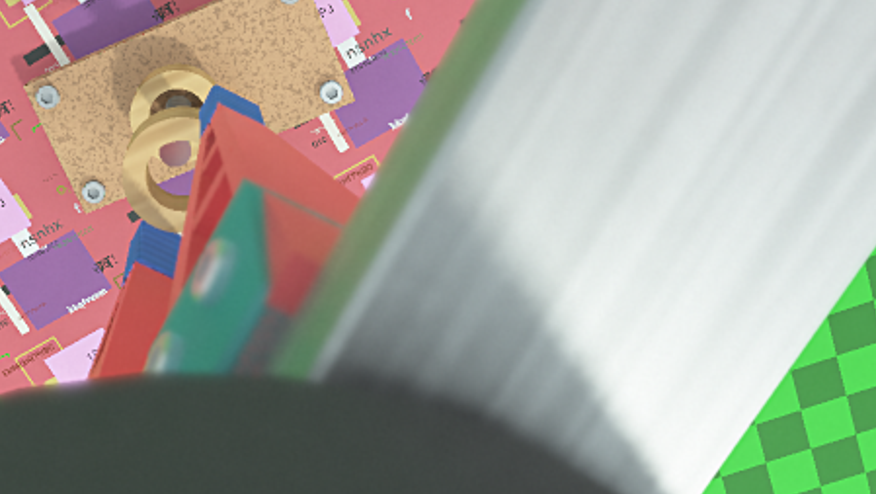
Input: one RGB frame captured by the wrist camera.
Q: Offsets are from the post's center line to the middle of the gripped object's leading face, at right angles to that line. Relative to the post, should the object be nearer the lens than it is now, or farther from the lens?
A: Nearer
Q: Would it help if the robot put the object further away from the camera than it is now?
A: No
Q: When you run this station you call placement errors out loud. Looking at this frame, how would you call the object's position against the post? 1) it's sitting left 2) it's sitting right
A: 2
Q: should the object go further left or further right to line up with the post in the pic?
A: further left
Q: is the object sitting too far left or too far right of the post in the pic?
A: too far right
